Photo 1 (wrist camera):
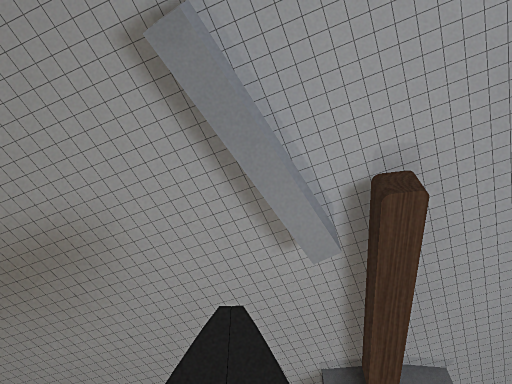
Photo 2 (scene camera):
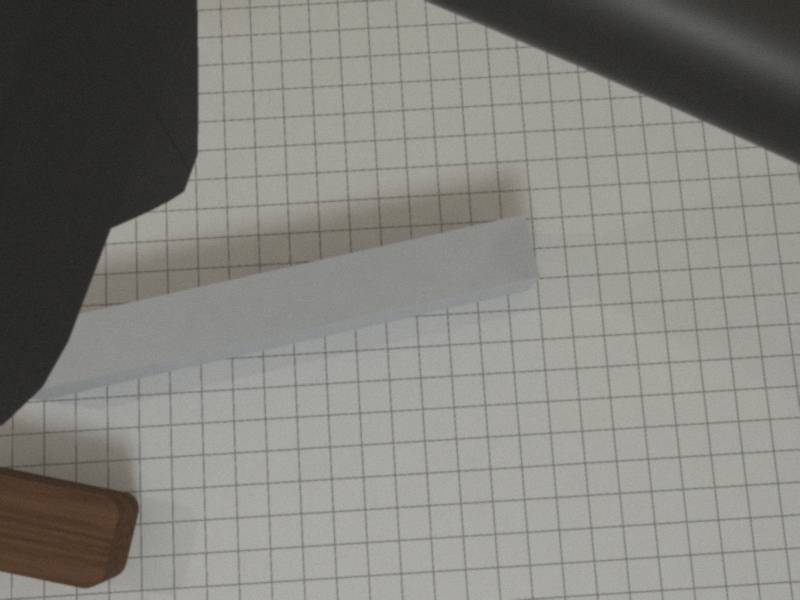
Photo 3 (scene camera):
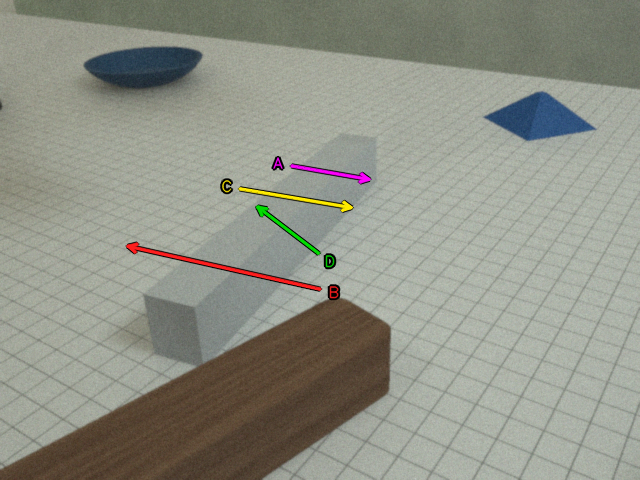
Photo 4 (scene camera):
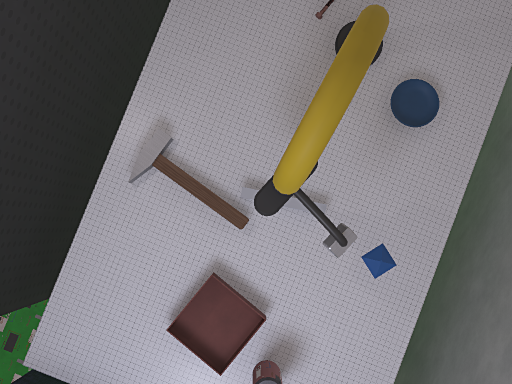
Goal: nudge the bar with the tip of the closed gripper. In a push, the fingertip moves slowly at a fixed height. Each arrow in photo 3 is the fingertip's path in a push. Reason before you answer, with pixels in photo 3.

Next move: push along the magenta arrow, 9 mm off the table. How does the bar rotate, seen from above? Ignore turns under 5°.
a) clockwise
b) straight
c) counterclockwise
Center of mass: [287, 224]
Path: [292, 166] to [368, 179]
Looking along the push, its line passes 64 mm left of the center of mass.
Pushing on the left turns it clockwise.
Answer: a
